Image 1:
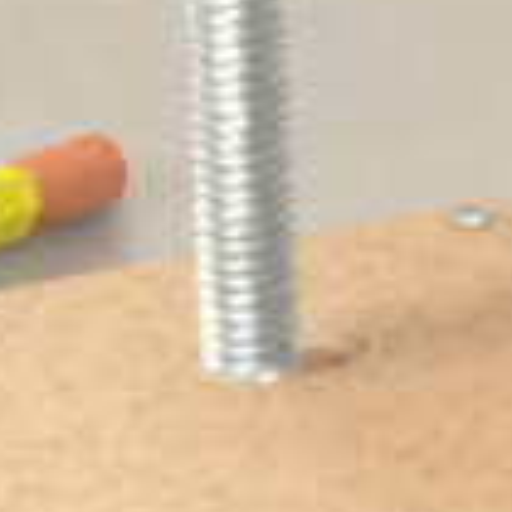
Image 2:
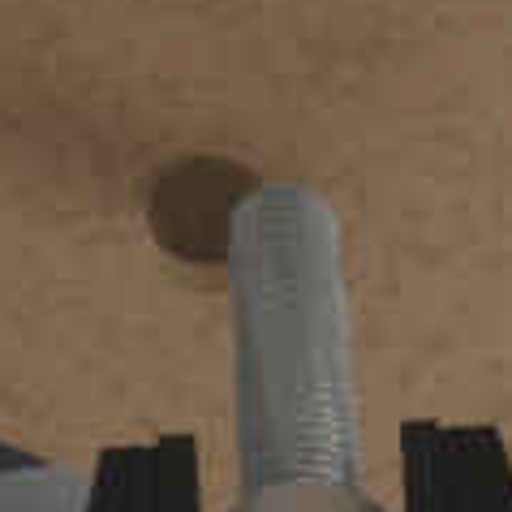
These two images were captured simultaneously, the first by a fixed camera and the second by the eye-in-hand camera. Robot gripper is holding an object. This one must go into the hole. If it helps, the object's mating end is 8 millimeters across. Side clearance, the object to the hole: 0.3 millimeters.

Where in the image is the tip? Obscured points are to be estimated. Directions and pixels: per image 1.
[252, 365]
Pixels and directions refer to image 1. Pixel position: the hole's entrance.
[296, 346]
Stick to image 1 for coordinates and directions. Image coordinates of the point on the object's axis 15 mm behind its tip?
[244, 191]
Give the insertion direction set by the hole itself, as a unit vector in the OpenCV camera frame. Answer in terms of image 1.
[0.00, 0.96, 0.27]
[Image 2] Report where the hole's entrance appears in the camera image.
[201, 225]
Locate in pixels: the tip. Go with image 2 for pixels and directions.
[282, 227]
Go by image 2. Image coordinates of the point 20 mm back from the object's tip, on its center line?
[292, 365]
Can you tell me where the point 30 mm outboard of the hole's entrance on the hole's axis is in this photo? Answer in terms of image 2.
[180, 449]
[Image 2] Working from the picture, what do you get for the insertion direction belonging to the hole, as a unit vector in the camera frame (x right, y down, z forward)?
[0.10, -0.40, 0.91]
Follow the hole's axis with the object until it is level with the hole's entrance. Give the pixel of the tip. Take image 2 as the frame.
[282, 224]
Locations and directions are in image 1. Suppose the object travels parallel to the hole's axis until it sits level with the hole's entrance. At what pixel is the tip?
[252, 369]
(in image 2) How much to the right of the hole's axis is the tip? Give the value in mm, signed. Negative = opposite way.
+5.9
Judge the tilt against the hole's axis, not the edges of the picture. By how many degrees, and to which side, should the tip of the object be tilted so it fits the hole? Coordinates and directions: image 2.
3° to the right
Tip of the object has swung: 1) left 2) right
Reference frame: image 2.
1
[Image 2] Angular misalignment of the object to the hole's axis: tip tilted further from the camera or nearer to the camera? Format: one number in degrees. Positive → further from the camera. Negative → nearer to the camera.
+1
